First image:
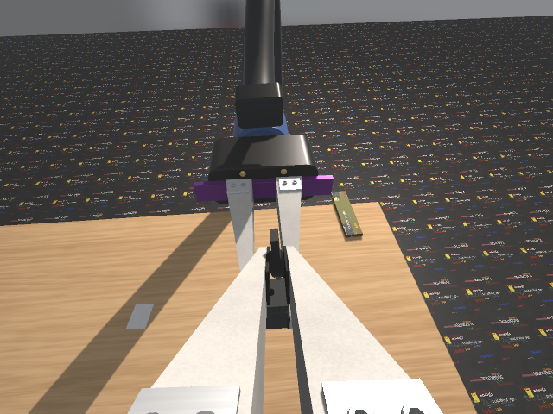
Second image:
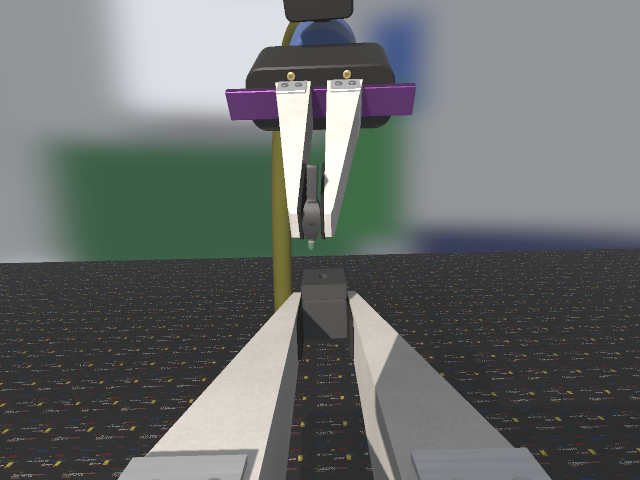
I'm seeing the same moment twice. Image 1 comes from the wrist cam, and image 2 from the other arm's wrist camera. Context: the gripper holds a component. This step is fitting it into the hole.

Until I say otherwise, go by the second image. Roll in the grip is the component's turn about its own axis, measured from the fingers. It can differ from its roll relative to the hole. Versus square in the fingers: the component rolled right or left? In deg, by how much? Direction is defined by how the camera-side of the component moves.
Unclear from this view: somewhere between 4° left and 33° right. A closer look or another angle would help.

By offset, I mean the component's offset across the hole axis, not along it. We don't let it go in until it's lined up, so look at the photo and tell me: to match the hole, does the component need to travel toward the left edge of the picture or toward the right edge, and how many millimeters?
Toward the right edge, 4.4 mm

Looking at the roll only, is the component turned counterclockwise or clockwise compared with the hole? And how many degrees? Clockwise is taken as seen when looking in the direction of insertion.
Can't tell exactly from this view: probably between 28° clockwise and 9° counterclockwise. I'd look again from closer, or from another side.
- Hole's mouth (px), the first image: [270, 292]
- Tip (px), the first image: [278, 278]
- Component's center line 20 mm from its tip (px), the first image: [276, 253]
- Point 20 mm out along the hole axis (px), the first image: [269, 268]
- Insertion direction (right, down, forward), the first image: [0.02, 0.78, 0.63]
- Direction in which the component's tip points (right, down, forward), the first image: [0.06, 0.78, 0.63]
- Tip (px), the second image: [311, 249]
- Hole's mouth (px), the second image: [323, 276]
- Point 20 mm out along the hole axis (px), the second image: [322, 228]
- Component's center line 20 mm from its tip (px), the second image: [312, 199]
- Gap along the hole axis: 11.4 mm
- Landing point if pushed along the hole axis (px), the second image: [312, 276]
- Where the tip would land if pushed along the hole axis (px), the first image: [278, 291]
